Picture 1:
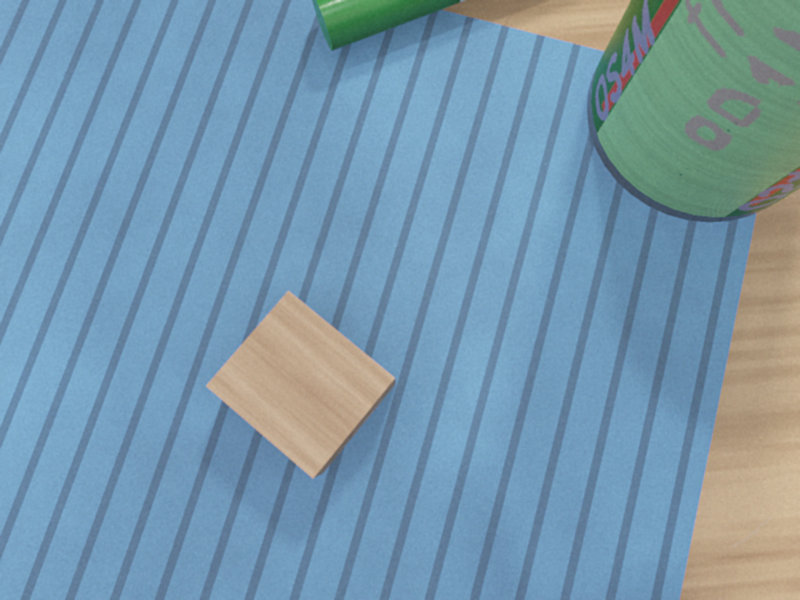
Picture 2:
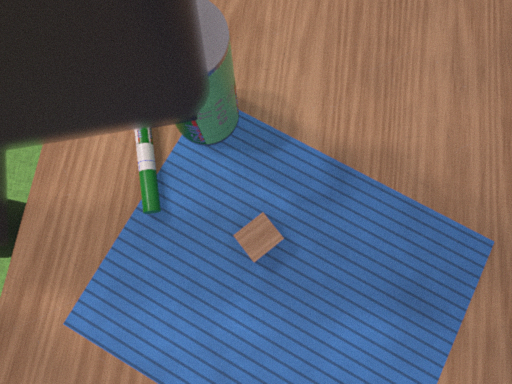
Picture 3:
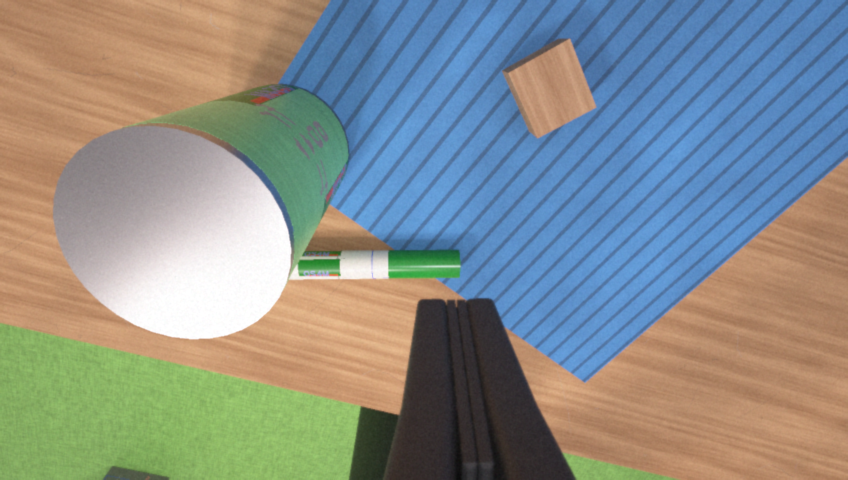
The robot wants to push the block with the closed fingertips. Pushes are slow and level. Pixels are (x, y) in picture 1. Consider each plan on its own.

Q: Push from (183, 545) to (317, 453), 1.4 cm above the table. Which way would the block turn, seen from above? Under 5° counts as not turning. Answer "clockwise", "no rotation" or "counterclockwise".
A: counterclockwise

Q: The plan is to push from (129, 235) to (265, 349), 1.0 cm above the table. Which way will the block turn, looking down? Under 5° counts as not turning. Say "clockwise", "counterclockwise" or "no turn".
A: no turn

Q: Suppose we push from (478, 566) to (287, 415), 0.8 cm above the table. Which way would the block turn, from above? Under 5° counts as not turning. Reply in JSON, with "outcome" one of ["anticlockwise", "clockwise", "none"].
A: {"outcome": "clockwise"}

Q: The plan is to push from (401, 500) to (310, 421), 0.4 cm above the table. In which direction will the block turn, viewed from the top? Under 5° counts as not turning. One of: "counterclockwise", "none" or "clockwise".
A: clockwise

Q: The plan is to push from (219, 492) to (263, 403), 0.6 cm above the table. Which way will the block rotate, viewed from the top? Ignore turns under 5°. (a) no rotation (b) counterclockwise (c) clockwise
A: c

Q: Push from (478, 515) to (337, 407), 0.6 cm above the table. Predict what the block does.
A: It slides along with almost no turn.

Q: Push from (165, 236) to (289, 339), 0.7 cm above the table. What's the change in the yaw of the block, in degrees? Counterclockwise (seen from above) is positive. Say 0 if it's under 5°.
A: -26
